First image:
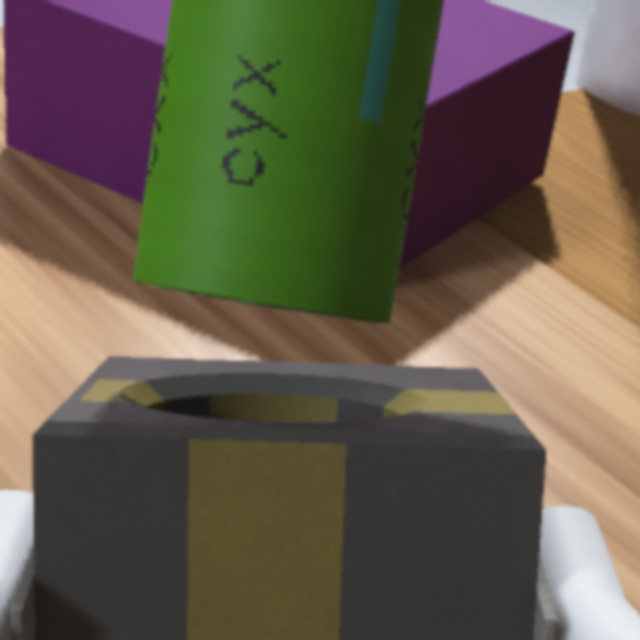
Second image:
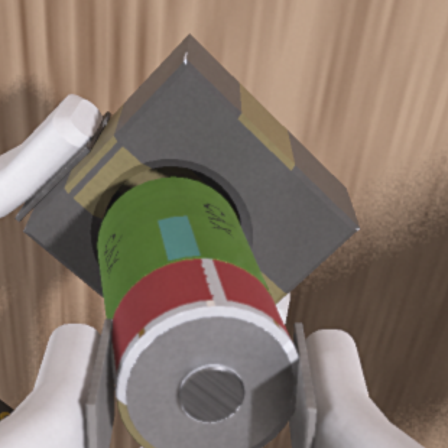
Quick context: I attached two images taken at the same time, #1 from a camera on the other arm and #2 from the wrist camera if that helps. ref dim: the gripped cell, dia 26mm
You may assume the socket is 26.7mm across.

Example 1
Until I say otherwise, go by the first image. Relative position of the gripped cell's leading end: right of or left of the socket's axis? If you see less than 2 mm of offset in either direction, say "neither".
neither
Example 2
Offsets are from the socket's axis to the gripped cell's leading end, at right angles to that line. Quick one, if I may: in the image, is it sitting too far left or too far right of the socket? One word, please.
left
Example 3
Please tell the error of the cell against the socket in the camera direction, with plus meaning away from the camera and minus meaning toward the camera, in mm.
+1.6 mm
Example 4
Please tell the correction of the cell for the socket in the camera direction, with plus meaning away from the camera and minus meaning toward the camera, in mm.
-1.6 mm
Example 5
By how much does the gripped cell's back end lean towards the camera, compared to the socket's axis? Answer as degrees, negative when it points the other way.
-5
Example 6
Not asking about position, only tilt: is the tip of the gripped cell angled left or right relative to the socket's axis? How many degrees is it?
8 degrees left
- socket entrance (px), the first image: (273, 395)
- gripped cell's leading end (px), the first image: (261, 304)
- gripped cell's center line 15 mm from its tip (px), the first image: (285, 153)
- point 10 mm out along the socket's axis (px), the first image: (276, 295)
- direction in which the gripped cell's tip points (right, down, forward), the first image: [-0.16, 0.97, 0.15]
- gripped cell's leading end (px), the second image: (170, 244)
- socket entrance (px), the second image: (172, 237)
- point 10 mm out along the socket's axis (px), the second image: (169, 258)
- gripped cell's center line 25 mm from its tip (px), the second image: (187, 308)
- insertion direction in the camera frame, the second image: [-0.02, -0.46, 0.89]
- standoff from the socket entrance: 8.9 mm
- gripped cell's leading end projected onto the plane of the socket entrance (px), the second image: (172, 226)
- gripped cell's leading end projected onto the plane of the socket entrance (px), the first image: (259, 392)
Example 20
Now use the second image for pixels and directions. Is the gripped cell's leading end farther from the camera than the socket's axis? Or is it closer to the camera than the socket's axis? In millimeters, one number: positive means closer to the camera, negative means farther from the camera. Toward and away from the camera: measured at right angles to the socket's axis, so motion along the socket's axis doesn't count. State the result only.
2.1
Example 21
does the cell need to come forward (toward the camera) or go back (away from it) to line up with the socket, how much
back, 2.1 mm
